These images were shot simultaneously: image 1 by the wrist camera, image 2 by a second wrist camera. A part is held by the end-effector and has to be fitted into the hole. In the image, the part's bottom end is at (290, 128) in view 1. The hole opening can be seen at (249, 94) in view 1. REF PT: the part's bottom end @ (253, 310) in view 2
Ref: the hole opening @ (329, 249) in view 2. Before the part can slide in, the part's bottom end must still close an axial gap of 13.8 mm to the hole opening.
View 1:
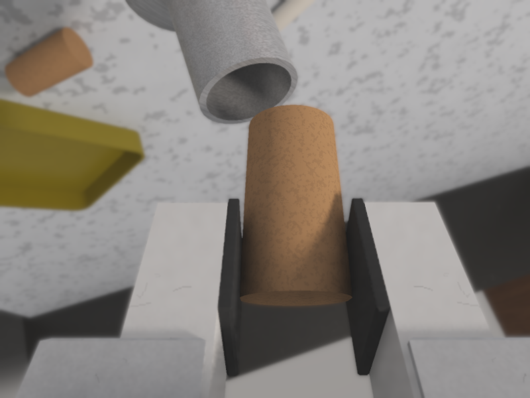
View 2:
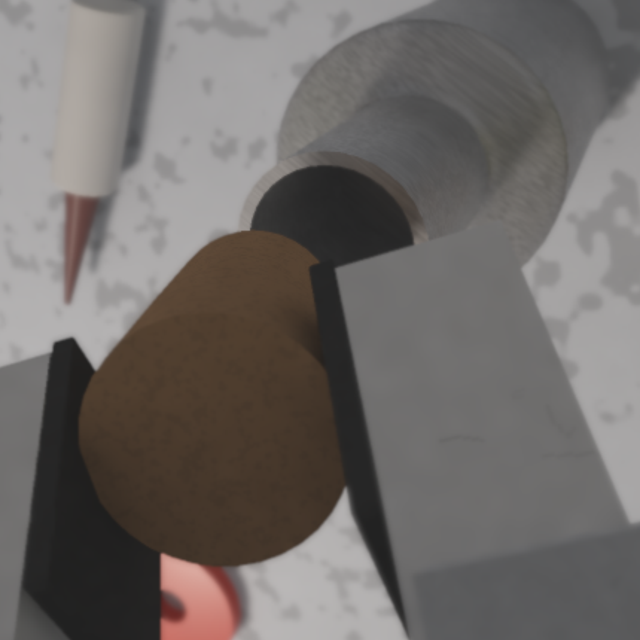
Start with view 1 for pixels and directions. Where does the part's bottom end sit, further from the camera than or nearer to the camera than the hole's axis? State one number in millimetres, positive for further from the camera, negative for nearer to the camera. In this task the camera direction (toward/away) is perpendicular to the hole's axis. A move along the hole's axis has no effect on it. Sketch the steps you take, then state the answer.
View 1: tip at (290, 128), hole at (249, 94)
View 2: tip at (253, 310), hole at (329, 249)
Let g be the gap along the axis, d the offset away from view 1's camera, and s the offset to the right in view 1
s ≈ 6.5 mm
In view 1 it looks 10.8 mm out along the axis: 0.83 g + 0.55 d - 0.02 s = 10.8
In view 2 it looks -1.0 mm across the axis (down is positive): -0.95 d - 0.3 s = -1.0
Solving: g = 13.8 mm, d = -1.0 mm
Answer: -1.0

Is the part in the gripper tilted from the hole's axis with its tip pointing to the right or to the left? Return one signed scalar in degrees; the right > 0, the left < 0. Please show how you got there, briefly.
Tip at (290, 128)
30 mm back along its center line: (294, 251)
If it were straight, that would be at (337, 244)
The difference has a component of 42.9 px to the left
At about 4.68 px/mm, that's 42.9 / 4.68 = 9.2 mm
Its tail end leans asin(9.2 / 30) = 18° that way, so its tip points to the right
Answer: 18

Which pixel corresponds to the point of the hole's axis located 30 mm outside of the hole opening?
(288, 199)

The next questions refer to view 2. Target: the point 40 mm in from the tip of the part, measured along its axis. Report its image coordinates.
(212, 444)

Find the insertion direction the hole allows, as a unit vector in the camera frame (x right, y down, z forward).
[0.45, -0.34, 0.82]

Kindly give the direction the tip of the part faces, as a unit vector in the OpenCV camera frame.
[0.17, -0.27, 0.95]

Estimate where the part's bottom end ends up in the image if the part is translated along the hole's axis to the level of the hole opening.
(292, 274)

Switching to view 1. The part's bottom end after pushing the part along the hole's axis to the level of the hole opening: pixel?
(272, 82)

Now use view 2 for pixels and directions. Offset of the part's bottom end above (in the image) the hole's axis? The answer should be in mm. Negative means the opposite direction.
-4.4

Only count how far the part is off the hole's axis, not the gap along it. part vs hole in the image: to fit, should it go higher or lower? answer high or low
high
